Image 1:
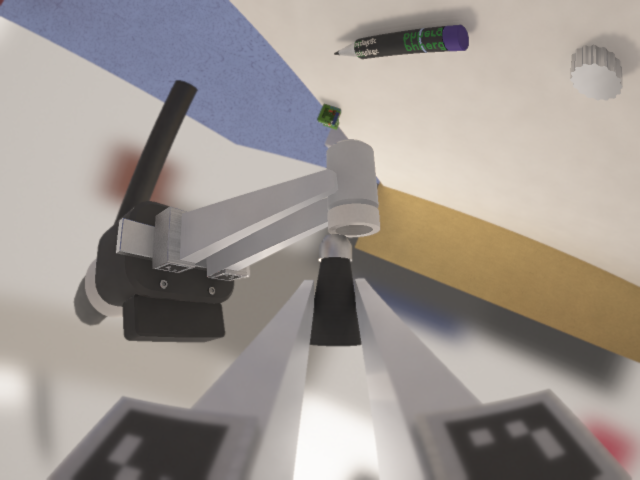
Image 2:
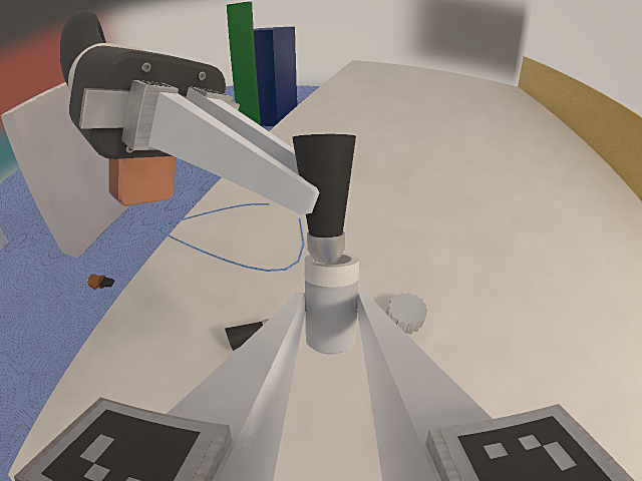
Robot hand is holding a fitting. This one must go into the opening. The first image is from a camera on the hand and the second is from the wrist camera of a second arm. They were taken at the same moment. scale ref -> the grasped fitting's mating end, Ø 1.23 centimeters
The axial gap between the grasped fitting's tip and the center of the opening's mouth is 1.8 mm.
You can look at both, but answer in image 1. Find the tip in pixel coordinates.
(335, 237)
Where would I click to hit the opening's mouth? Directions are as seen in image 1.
(354, 230)
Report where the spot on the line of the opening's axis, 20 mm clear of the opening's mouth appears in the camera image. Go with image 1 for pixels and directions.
(356, 283)
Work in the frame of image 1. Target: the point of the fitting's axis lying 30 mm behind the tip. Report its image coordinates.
(334, 317)
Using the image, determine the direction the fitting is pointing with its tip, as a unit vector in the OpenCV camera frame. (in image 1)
[0.02, -0.97, 0.25]
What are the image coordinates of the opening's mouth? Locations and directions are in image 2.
(331, 258)
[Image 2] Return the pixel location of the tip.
(326, 259)
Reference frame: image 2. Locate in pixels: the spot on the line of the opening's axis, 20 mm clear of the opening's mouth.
(332, 202)
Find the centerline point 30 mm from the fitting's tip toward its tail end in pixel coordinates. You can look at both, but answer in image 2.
(324, 167)
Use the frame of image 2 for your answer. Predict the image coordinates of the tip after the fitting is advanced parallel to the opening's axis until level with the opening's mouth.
(326, 264)
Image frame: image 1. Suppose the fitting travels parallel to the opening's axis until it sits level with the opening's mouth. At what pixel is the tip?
(335, 232)
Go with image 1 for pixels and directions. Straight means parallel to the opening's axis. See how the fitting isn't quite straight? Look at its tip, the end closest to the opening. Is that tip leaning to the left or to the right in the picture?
Right
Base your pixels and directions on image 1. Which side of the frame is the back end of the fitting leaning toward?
Left
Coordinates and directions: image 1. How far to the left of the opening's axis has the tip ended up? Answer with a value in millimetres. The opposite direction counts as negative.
7.0
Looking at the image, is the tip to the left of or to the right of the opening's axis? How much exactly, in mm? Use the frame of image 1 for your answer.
Left, 7.0 mm
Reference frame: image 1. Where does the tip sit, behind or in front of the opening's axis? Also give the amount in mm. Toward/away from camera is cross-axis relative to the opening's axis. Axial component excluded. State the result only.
Behind, 1.8 mm
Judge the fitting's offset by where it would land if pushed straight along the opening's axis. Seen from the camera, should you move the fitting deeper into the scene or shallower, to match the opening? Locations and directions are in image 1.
Shallower
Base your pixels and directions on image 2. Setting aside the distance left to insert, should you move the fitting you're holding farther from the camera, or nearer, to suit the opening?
Farther
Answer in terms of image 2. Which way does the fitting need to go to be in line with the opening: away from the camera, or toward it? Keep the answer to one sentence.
It needs to go away from the camera.
